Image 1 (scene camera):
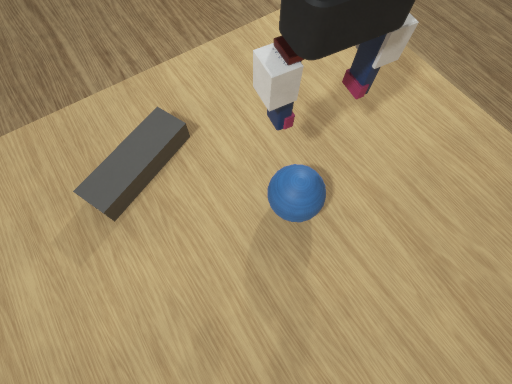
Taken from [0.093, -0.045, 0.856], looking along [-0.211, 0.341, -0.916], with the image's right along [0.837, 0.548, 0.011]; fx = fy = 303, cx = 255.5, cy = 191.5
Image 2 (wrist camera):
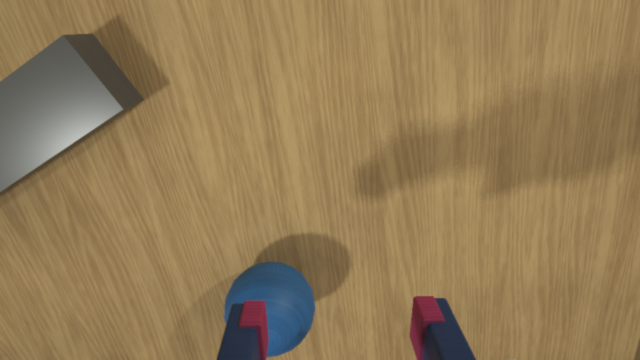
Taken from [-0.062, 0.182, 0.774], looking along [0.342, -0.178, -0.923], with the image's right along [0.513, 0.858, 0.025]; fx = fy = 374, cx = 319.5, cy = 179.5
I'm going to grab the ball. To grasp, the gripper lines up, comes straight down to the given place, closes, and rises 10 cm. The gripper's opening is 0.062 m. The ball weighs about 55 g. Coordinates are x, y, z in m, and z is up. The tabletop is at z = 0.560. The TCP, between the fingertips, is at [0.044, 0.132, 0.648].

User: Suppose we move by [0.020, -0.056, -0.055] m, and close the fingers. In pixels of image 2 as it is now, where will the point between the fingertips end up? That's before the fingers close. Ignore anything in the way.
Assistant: [269, 313]

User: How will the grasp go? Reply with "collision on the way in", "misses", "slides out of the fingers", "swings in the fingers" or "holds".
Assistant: holds

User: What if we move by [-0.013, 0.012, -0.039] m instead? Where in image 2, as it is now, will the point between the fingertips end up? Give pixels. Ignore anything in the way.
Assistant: [341, 237]

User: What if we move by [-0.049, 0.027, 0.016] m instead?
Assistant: [339, 222]
